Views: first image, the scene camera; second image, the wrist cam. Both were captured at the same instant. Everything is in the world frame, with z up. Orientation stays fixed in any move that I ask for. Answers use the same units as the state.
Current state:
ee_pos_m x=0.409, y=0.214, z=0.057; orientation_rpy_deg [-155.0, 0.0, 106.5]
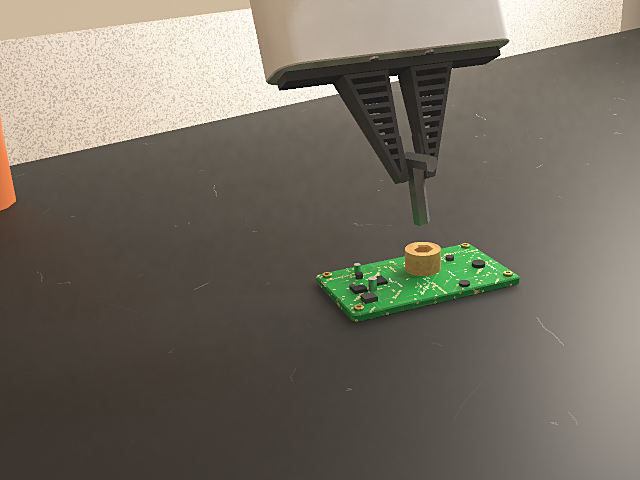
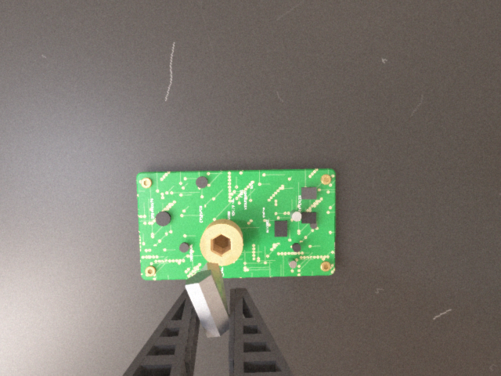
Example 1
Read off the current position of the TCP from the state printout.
x=0.409, y=0.214, z=0.057

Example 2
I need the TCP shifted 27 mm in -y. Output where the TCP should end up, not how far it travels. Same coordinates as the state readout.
x=0.409, y=0.187, z=0.057
